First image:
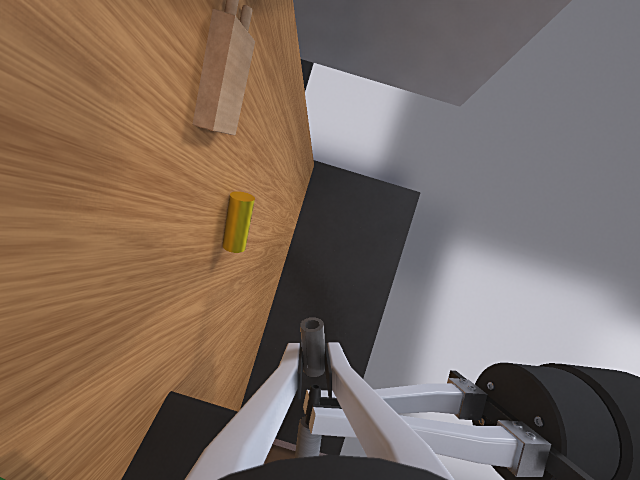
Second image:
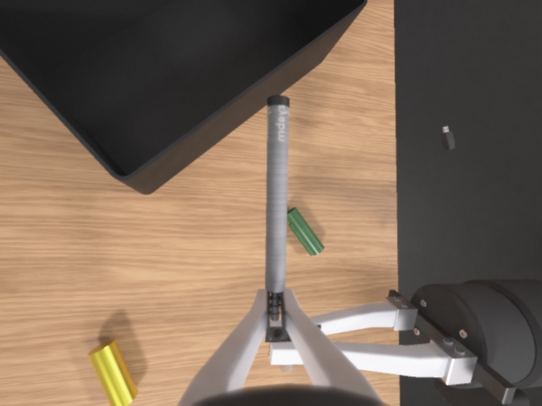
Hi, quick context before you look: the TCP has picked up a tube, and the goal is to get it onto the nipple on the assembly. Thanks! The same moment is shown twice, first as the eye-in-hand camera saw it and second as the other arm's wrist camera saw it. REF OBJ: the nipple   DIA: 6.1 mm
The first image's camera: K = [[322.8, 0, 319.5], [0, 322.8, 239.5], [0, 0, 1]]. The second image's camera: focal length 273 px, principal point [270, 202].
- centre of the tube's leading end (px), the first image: [314, 369]
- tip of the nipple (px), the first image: [315, 386]
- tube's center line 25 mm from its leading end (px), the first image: [312, 326]
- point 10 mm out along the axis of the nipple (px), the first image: [318, 366]
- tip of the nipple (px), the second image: [274, 319]
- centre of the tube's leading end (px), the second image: [277, 332]
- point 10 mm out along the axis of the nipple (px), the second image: [274, 335]
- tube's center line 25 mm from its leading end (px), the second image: [287, 363]
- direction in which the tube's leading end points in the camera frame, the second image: [-0.26, -0.92, -0.30]
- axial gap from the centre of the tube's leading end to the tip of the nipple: 9.7 mm
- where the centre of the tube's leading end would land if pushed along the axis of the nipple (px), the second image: [277, 317]
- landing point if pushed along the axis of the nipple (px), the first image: [311, 388]

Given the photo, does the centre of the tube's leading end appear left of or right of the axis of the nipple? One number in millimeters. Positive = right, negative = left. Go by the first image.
-1.8

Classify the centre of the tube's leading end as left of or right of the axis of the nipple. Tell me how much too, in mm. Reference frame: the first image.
left, 1.8 mm

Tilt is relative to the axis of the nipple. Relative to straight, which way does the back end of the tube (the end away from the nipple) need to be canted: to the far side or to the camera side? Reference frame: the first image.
Far side

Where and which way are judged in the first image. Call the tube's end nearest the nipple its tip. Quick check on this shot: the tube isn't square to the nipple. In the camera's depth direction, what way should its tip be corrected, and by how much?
Toward the camera, 19°

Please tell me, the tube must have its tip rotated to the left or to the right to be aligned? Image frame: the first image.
To the left.

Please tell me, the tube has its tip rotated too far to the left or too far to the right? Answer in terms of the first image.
Too far to the right.

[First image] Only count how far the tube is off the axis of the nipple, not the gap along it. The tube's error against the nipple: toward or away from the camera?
Toward

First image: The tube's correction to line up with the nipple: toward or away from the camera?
Away

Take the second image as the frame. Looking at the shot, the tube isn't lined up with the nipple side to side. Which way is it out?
Right

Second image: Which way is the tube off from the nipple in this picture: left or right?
right

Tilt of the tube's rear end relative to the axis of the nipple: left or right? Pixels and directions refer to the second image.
right

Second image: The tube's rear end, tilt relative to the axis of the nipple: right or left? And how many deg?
right, 15°
